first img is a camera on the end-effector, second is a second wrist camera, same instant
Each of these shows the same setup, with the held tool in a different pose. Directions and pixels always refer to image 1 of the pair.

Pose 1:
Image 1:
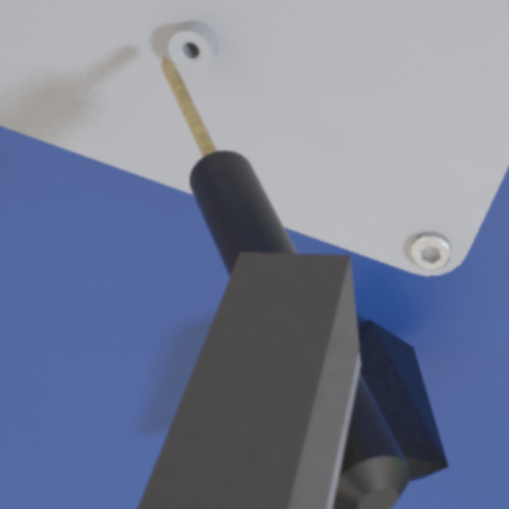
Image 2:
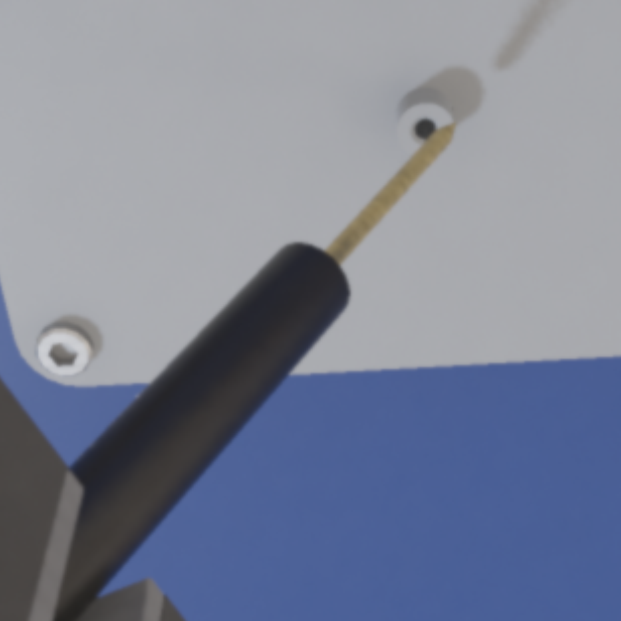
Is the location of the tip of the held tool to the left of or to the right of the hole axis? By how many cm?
0.31 cm left

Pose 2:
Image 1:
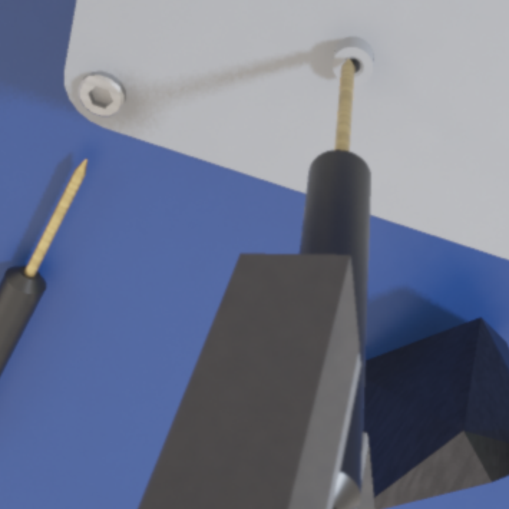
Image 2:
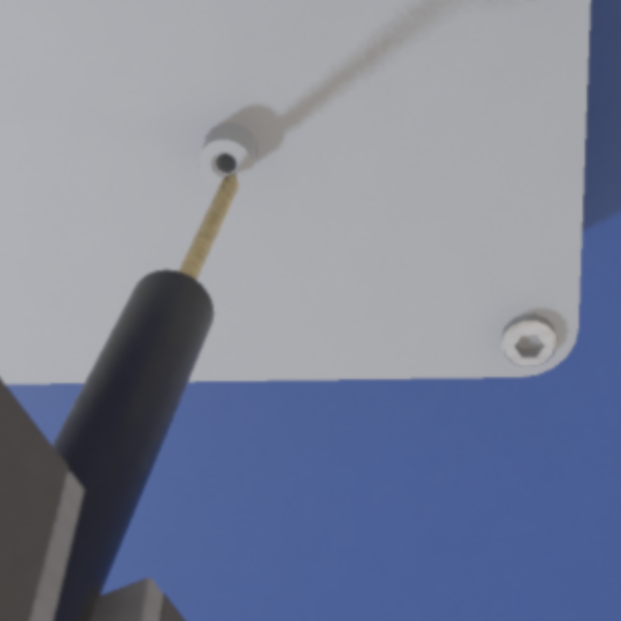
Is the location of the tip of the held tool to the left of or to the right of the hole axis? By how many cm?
0.07 cm left

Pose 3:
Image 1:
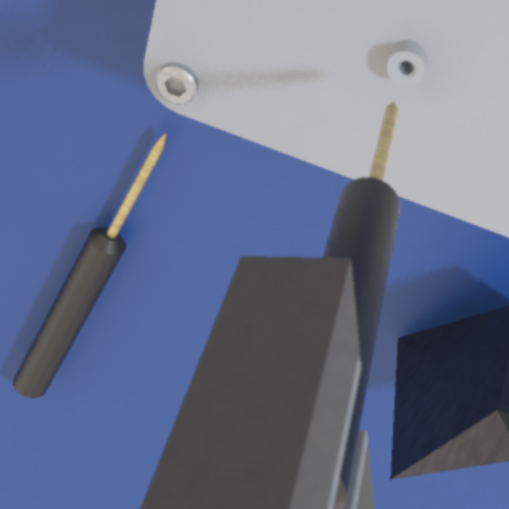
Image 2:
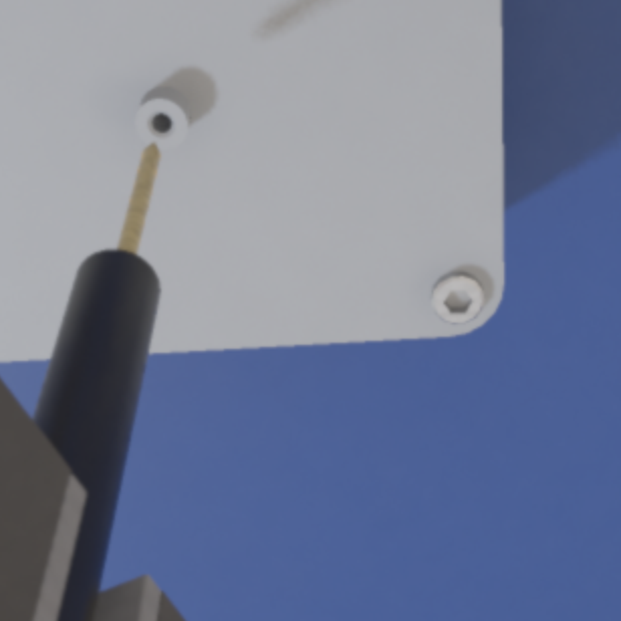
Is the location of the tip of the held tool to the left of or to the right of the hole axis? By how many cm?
0.06 cm left

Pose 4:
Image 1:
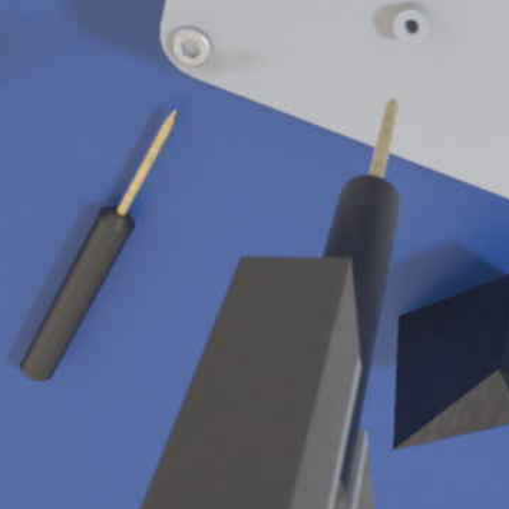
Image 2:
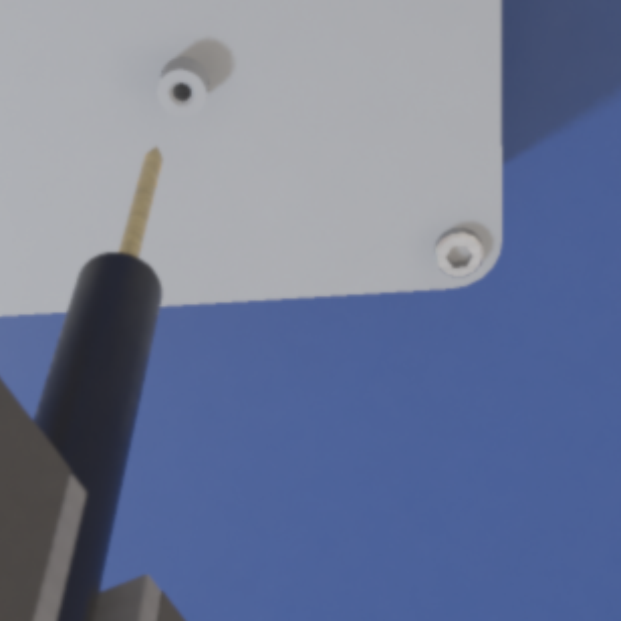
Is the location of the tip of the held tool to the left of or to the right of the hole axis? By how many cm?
0.00 cm
